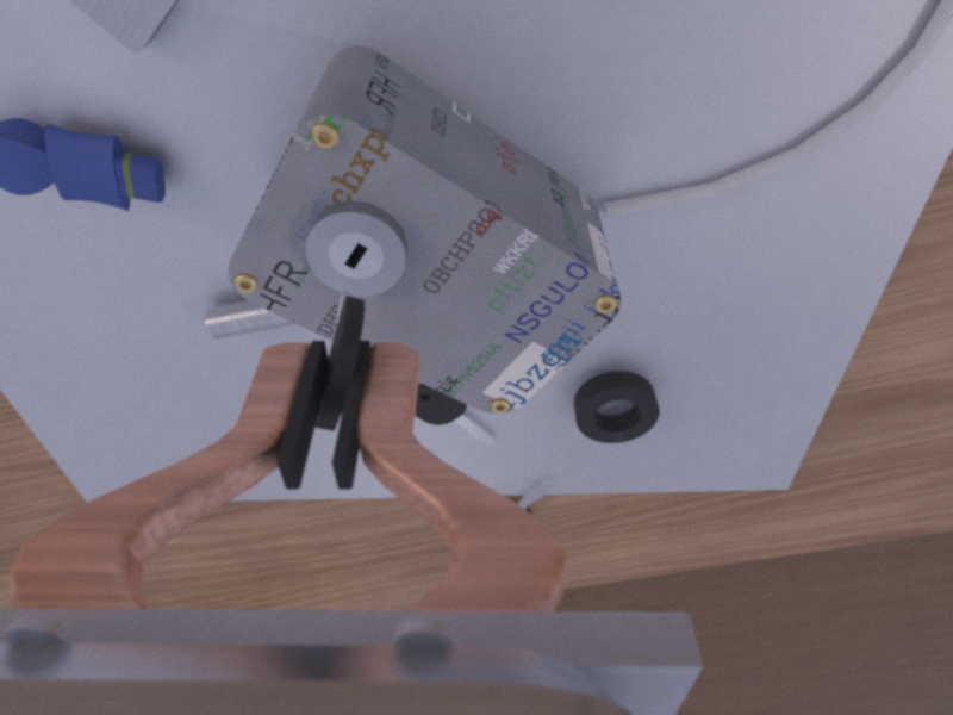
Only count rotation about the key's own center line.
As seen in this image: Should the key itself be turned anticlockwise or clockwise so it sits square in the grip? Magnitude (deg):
19° anticlockwise
